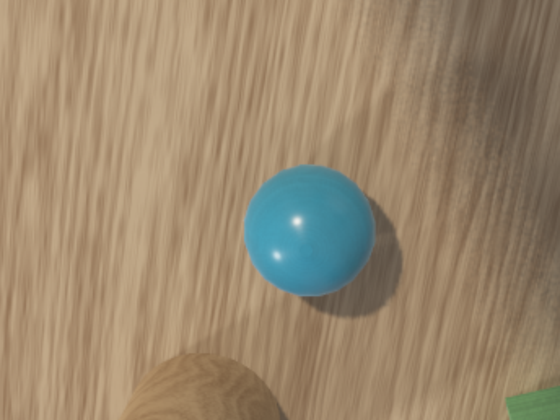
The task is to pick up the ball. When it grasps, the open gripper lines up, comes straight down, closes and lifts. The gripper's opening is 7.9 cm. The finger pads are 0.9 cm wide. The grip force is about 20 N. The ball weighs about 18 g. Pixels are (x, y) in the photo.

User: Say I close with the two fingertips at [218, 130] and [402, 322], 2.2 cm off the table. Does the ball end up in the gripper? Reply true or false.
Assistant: true
